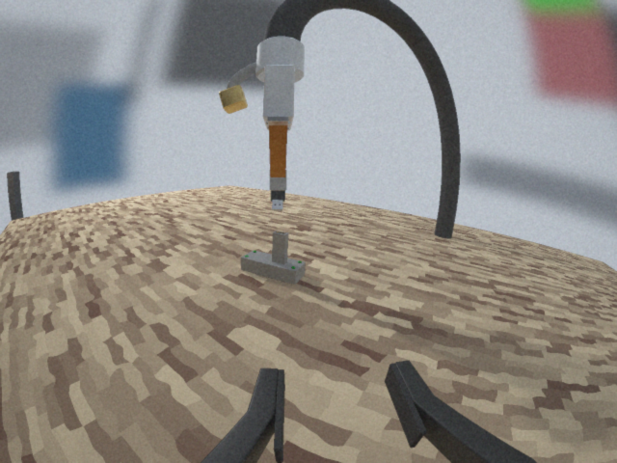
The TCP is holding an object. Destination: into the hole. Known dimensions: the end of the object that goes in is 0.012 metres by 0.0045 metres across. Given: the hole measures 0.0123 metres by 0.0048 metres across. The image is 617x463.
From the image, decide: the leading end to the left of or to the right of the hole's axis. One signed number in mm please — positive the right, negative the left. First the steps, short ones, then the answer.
Leading end at (277, 210), hole at (280, 232)
Gap along the axis ≈ 25.0 mm
Pushed straight in, it lands at (276, 231)
Its miss has a component of 4.5 px to the left
Scale that way ≈ 0.88 px/mm
Offset = 4.5 / 0.88 = 5.1 mm
Answer: -5.1

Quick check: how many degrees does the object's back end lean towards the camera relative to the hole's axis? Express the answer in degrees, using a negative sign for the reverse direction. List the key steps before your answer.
If it were straight, the object would be seen about 79° from end-on
It's seen about 111° from end-on
Its back end leans 111 - 79 = 32° further from the camera, so its leading end points nearer to the camera
Answer: -32
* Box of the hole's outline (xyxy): [274, 231, 286, 234]
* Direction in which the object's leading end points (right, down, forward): [0.01, 0.96, -0.28]
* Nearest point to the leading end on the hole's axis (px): (281, 211)
